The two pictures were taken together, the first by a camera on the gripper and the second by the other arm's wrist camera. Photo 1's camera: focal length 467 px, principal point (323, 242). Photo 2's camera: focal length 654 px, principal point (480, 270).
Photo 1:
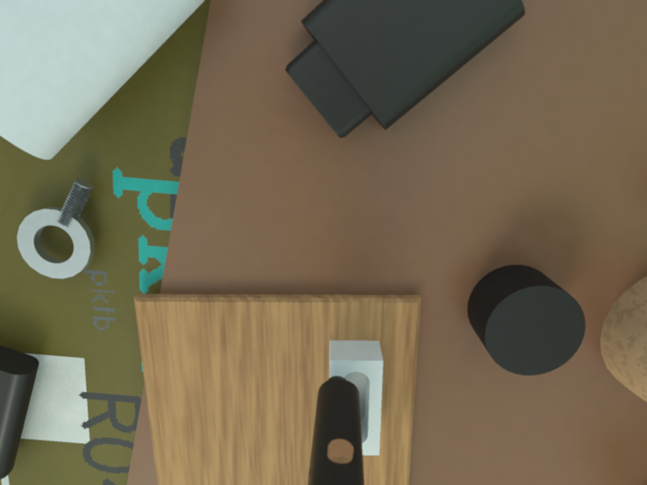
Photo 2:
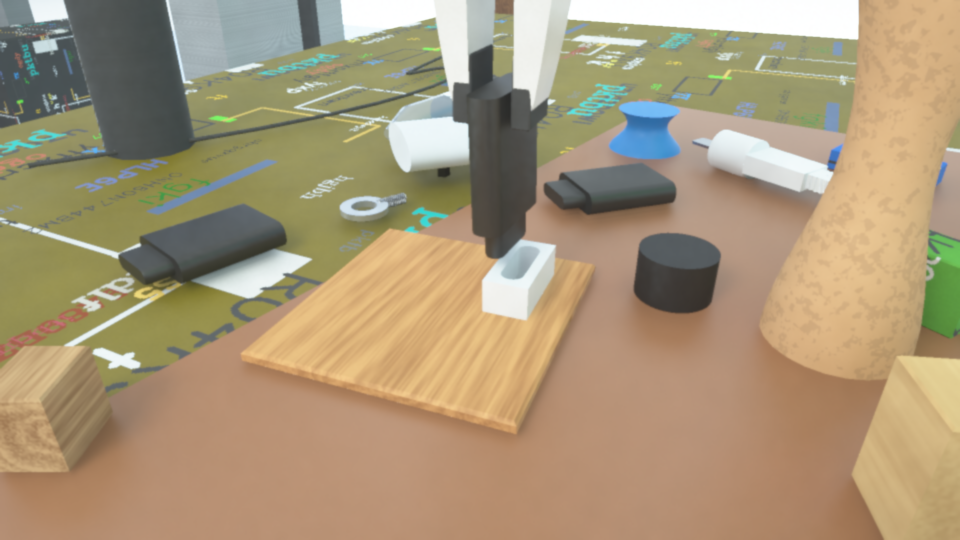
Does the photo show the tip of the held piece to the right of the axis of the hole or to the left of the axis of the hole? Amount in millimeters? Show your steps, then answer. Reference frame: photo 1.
Tip at (334, 410), hole at (355, 409)
Gap along the axis ≈ 4.1 mm
Pushed straight in, it lands at (333, 400)
Its miss has a component of 21.0 px left
Scale that way ≈ 3.54 px/mm
Offset = 21.0 / 3.54 = 5.9 mm
Final answer: Left, 5.9 mm

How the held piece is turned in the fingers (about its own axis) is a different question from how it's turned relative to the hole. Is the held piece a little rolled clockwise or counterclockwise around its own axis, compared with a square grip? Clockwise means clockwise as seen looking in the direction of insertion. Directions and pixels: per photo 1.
Clockwise

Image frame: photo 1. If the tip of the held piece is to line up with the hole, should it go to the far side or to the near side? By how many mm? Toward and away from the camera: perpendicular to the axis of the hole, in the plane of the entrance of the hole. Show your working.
Photo 1: tip at (334, 410), hole at (355, 409)
Photo 2: tip at (506, 244), hole at (521, 262)
Let g be the gap along the axis, d the offset away from photo 1's camera, and s the offset to the right in photo 1
s ≈ -5.9 mm
In photo 1 it looks -0.3 mm out along the axis: 0.59 g + 0.81 d + 0.03 s = -0.3
In photo 2 it looks 5.7 mm out along the axis: 0.88 g - 0.46 d - 0.11 s = 5.7
Solving: g = 4.1 mm, d = -3.1 mm
Final answer: Far side, 3.1 mm

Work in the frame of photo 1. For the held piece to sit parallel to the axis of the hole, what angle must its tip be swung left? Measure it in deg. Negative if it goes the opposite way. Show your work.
Tip at (334, 410)
20 mm back along its center line: (332, 465)
If it were straight, that would be at (335, 464)
The difference has a component of 2.6 px left
At about 4.3 px/mm, that's 2.6 / 4.3 = 0.6 mm
Its back end leans asin(0.6 / 20) = 2° that way, so its tip points right
Final answer: 2

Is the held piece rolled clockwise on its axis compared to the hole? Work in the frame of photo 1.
Yes

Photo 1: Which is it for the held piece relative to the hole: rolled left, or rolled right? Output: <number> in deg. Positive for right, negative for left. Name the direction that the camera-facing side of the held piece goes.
6

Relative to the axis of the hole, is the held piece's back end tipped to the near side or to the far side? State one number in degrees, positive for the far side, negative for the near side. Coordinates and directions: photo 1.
1

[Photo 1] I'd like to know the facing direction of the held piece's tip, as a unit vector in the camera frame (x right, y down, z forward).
[0.04, -0.30, 0.95]

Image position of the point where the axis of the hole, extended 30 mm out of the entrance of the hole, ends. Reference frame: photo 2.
(524, 174)

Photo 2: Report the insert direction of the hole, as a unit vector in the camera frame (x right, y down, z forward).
[0.00, 0.88, 0.48]

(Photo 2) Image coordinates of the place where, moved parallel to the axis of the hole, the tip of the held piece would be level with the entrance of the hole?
(505, 255)

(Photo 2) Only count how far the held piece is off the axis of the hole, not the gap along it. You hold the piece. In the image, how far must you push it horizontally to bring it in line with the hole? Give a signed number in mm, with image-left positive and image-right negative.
-5.0 mm

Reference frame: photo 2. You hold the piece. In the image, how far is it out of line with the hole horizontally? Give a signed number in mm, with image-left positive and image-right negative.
+5.0 mm
